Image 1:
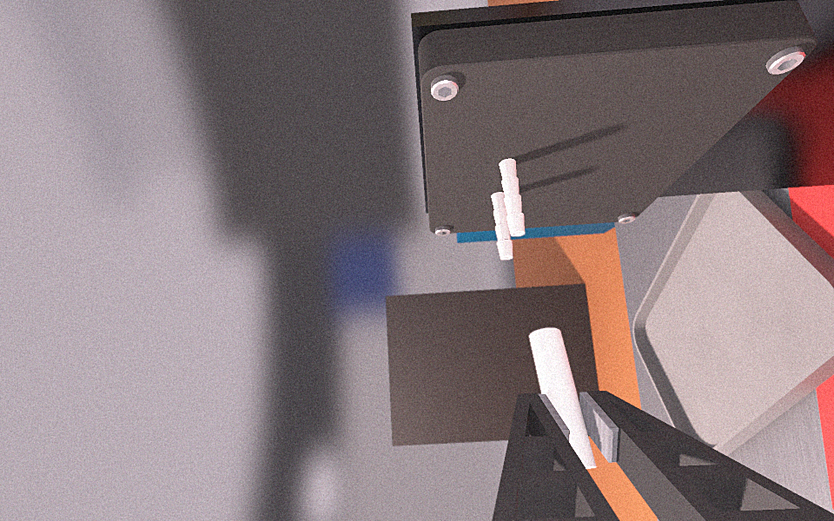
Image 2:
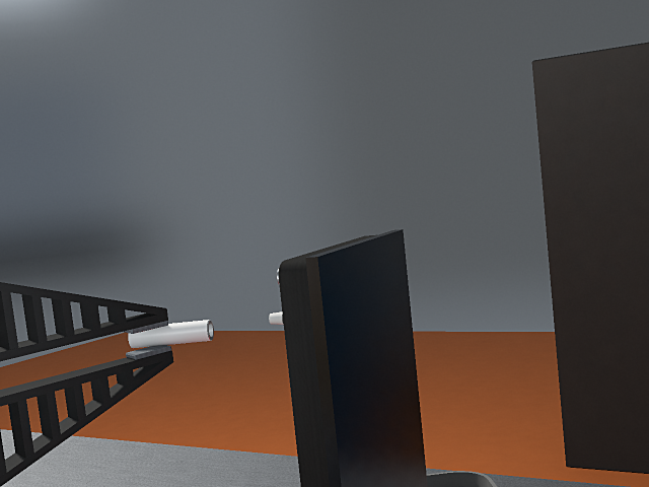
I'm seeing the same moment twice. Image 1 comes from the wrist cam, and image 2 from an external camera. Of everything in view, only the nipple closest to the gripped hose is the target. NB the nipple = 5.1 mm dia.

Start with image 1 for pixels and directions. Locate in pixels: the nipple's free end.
[517, 233]

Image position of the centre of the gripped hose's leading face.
[544, 333]

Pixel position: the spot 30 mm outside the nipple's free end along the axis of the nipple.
[532, 338]

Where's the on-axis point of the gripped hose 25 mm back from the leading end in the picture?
[568, 431]

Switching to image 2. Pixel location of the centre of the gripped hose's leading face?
[210, 330]

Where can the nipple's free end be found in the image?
[271, 318]

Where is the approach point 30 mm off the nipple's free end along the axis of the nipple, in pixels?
[202, 321]

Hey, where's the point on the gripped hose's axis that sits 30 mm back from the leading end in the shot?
[139, 337]

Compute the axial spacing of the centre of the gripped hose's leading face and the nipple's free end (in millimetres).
28.4 mm

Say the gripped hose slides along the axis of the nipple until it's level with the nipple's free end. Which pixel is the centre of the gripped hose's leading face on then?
[275, 327]

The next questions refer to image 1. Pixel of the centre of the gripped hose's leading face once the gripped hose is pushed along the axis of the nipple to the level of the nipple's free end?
[529, 237]

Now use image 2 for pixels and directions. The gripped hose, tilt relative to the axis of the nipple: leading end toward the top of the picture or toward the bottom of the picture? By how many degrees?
Up, 3°

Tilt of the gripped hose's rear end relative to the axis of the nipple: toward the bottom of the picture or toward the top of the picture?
Down

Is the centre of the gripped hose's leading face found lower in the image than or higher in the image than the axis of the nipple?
Lower

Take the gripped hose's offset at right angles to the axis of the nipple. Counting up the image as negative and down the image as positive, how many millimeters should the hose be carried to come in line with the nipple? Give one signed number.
-3.5 mm

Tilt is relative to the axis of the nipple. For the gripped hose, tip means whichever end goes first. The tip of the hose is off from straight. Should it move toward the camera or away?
toward

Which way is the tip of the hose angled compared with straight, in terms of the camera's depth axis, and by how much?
Away from the camera, 12°

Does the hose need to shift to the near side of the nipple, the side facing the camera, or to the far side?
near
